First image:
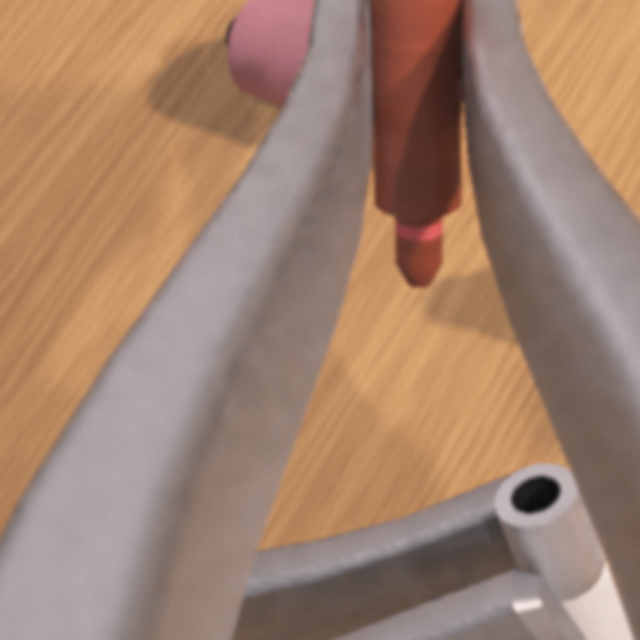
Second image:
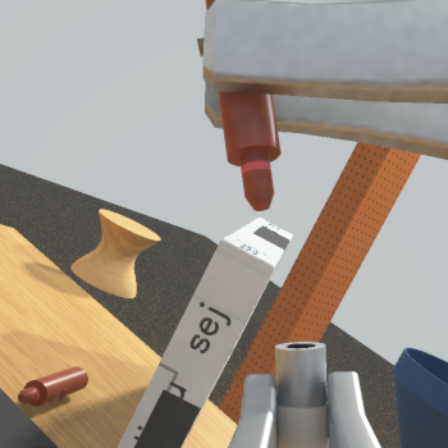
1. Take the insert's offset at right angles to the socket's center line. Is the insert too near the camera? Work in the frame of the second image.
Yes
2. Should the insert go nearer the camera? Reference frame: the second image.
No
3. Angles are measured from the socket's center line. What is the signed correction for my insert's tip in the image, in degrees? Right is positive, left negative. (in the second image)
-6°
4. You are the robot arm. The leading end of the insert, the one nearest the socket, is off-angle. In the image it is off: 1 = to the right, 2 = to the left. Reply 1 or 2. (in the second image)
1
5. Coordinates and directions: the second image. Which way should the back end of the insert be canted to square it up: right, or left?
It should be canted right.
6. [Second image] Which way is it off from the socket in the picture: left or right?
Left
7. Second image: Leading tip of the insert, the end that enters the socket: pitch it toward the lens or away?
Away
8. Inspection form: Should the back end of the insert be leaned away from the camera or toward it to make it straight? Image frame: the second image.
The back end should be leaned 17° toward the camera.
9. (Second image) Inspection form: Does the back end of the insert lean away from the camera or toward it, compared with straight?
The back end leans 17° away from the camera.
